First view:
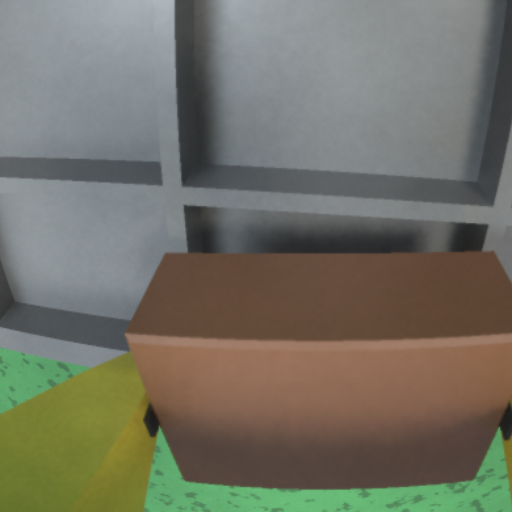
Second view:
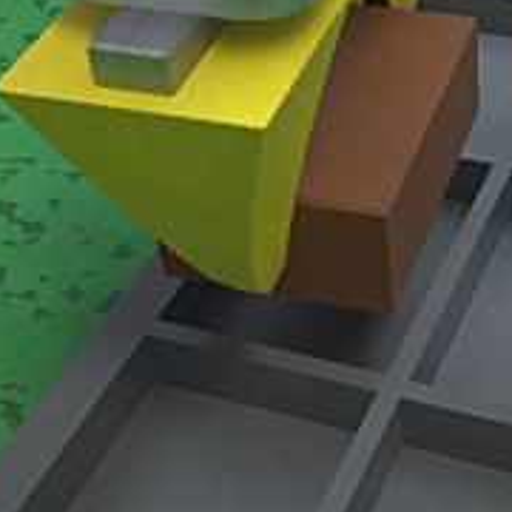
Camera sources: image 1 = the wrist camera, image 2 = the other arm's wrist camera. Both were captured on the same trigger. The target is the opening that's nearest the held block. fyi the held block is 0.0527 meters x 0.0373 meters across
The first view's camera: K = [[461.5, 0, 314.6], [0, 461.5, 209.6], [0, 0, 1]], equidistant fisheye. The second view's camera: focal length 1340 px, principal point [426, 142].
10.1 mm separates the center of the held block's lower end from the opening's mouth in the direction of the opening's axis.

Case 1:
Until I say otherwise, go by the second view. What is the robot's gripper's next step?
Twist the held block 4° clockwise, as seen from its tail end. Then guide it straight in.
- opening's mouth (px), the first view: [330, 304]
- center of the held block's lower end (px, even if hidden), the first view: [329, 338]
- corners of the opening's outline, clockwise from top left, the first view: [183, 204], [489, 224], [443, 375], [201, 361]
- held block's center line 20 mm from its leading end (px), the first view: [330, 429]
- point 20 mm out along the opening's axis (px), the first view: [329, 380]
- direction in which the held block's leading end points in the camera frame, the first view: [0.02, -0.46, 0.89]
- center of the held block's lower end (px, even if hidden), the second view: [333, 190]
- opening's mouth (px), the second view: [336, 236]
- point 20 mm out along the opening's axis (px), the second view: [327, 143]
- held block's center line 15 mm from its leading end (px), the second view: [325, 119]
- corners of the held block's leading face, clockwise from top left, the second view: [286, 90], [473, 115], [390, 314], [172, 276]
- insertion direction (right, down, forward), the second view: [0.03, 0.80, 0.60]
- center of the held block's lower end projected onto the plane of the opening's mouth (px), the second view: [337, 236]
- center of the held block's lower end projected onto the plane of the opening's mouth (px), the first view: [330, 303]
